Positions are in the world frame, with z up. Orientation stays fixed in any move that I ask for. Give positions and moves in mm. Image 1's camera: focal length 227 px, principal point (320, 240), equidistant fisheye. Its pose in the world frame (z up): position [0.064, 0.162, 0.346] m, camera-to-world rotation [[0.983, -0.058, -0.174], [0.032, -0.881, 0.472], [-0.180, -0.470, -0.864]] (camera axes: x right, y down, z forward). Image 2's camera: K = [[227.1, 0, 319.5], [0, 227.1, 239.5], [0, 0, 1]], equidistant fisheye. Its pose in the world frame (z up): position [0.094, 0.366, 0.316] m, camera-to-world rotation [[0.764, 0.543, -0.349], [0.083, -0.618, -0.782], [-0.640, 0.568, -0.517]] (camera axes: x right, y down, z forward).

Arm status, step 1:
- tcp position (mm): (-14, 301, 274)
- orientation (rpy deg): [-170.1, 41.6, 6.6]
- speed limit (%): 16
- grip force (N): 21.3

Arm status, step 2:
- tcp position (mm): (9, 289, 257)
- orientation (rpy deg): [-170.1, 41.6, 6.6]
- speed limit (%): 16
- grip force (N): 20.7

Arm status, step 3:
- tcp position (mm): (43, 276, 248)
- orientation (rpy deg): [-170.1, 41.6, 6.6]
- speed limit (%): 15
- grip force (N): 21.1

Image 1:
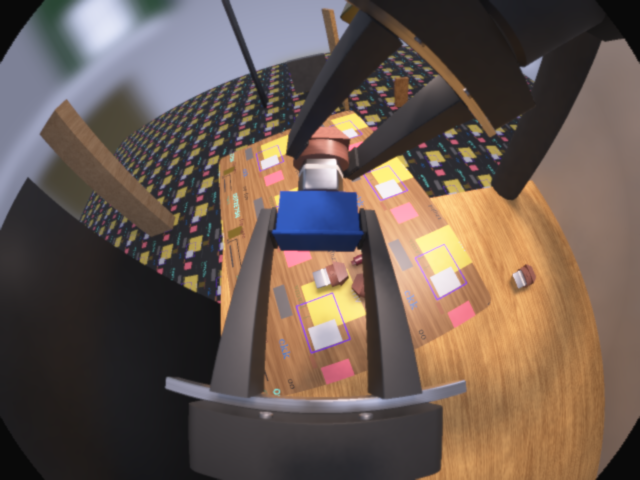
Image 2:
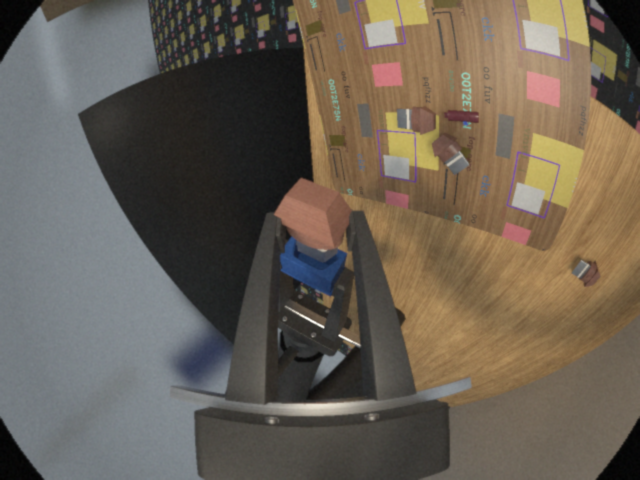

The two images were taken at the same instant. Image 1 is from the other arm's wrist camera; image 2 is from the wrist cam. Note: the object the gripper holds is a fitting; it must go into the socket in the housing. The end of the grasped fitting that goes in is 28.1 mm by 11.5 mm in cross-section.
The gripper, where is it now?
(43, 276, 248)

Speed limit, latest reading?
15%
